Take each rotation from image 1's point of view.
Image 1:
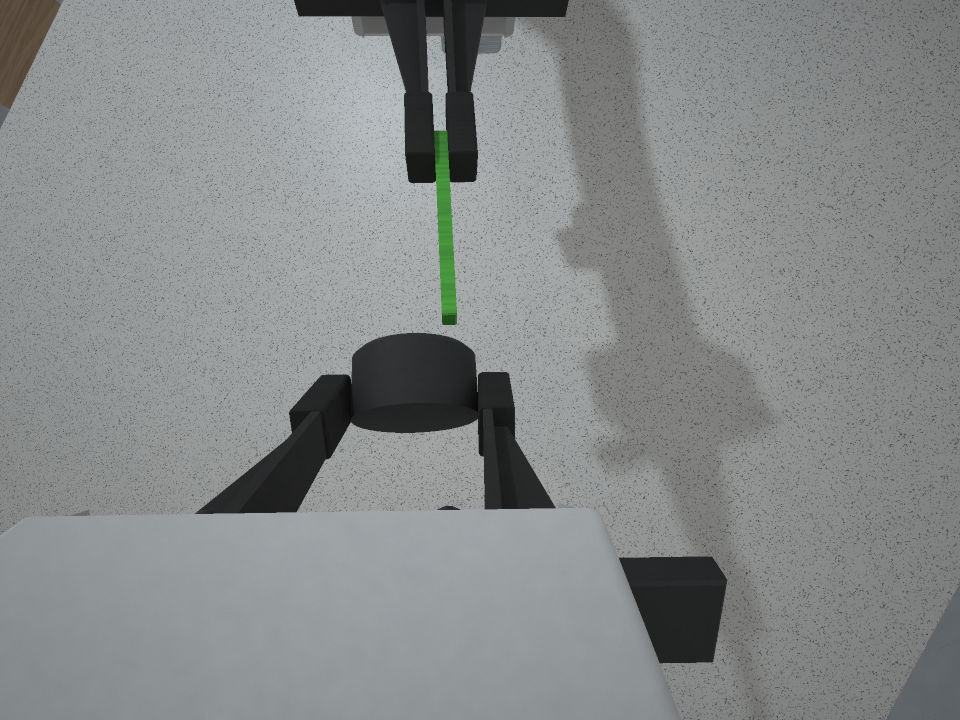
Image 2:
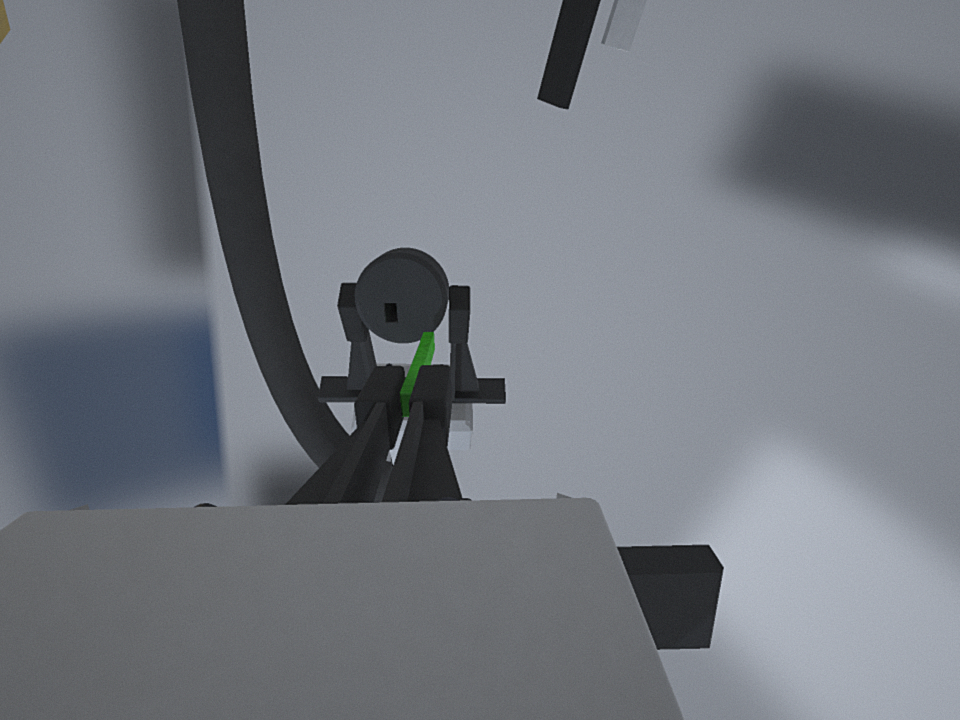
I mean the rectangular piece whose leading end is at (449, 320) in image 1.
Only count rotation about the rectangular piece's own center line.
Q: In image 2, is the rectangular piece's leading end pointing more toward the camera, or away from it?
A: away
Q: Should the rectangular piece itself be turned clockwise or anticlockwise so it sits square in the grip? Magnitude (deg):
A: 0°
